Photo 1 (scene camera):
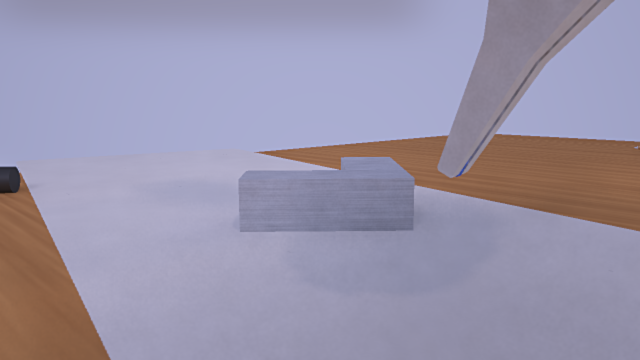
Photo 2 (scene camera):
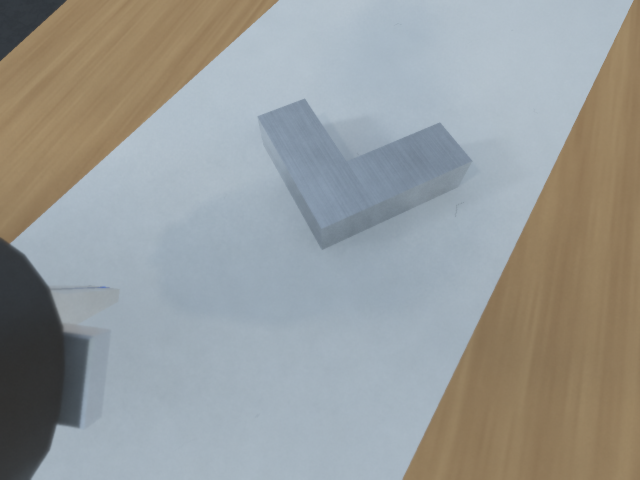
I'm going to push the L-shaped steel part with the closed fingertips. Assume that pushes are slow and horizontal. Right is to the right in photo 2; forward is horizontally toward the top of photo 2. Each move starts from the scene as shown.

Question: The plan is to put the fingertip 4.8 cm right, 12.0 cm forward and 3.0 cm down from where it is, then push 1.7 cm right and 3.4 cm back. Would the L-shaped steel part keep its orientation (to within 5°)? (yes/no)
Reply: no

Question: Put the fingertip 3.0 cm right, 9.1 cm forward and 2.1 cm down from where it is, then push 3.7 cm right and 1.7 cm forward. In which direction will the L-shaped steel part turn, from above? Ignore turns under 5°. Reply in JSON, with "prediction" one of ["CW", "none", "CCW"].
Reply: {"prediction": "CW"}

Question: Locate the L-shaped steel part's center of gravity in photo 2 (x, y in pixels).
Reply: (351, 173)
